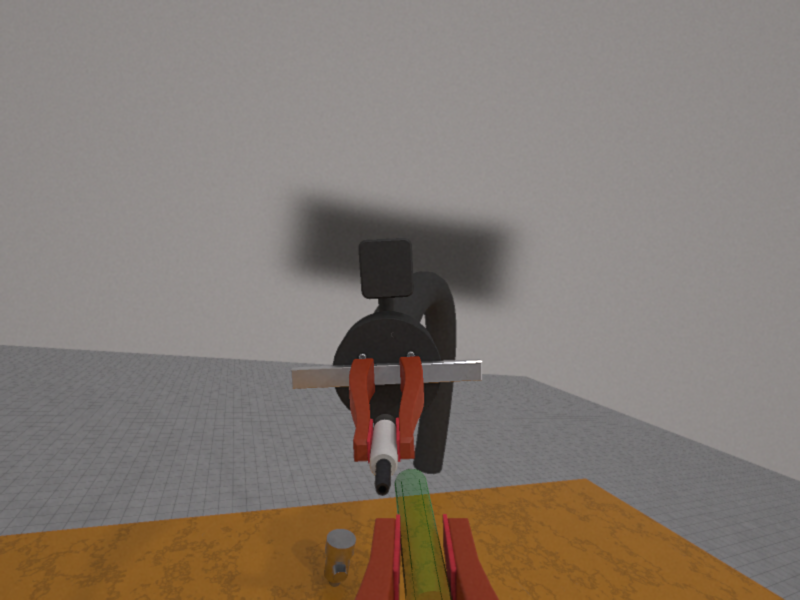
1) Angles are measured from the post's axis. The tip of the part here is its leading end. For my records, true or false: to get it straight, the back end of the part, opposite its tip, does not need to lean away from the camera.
True

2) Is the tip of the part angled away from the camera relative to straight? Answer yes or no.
no

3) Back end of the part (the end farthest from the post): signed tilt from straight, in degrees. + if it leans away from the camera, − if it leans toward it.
5°

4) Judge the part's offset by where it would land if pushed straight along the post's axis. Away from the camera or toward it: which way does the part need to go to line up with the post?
away

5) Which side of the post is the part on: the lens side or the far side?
the lens side

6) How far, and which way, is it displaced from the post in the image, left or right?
10.0 mm right

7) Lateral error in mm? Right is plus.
10.0 mm

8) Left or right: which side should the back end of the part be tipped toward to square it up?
Left
